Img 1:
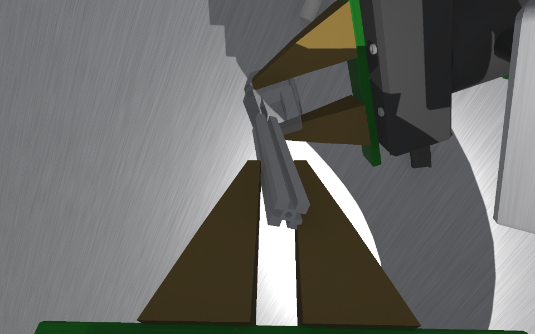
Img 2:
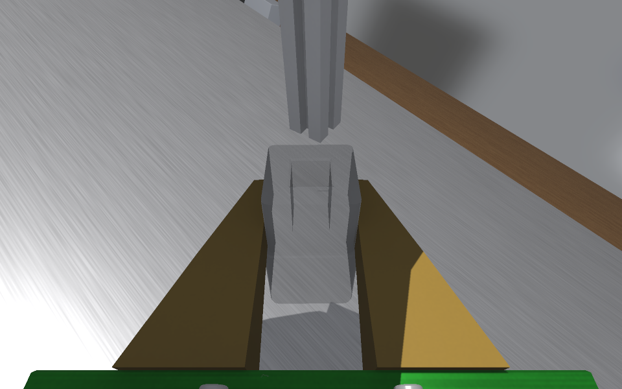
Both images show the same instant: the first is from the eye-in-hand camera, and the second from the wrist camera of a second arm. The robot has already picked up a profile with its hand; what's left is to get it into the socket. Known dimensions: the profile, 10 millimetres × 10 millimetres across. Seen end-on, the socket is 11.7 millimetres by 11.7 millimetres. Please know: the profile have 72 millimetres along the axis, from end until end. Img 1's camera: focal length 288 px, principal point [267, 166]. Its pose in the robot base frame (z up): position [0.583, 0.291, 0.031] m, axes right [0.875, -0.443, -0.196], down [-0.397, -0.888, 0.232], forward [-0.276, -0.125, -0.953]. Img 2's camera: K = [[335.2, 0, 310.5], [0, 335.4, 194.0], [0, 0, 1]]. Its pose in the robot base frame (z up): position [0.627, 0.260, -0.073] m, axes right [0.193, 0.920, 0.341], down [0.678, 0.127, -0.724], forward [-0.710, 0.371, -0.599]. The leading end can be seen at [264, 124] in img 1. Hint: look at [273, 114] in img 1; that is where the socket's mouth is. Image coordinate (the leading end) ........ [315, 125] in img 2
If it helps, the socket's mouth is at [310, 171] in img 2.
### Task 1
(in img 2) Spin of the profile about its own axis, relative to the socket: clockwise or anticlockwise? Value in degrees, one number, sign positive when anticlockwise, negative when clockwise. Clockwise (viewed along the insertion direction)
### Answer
-35
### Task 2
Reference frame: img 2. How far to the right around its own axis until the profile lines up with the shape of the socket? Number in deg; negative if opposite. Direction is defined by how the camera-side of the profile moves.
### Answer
+35
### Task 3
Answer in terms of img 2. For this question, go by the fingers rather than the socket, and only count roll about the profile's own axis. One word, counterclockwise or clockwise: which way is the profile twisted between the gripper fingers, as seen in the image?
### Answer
clockwise
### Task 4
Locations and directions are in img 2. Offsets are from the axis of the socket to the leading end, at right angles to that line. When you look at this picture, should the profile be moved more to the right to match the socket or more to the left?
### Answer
left
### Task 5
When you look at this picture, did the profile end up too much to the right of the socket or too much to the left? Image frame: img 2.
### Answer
right
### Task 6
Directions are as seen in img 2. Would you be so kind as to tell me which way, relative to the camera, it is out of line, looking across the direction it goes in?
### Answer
Away from the camera
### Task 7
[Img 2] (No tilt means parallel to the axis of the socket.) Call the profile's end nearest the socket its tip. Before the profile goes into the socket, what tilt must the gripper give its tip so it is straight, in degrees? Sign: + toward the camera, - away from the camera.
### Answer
+8°
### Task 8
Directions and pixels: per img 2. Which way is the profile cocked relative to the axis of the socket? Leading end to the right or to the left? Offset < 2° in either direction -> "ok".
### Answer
ok
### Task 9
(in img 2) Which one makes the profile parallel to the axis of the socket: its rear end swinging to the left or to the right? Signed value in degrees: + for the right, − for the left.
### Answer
+1
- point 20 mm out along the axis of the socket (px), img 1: [272, 129]
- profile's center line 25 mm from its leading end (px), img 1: [270, 145]
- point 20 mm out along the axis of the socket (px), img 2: [310, 109]
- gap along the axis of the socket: 12.7 mm
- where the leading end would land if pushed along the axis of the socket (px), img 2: [314, 162]
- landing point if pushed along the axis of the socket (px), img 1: [265, 114]
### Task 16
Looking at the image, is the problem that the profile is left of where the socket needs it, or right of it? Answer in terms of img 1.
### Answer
It's left of it.
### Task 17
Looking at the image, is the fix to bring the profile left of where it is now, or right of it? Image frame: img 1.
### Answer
The fix is to bring it right.
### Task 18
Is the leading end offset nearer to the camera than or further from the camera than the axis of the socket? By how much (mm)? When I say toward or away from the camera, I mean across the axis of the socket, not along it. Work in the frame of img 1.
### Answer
further, 0.4 mm
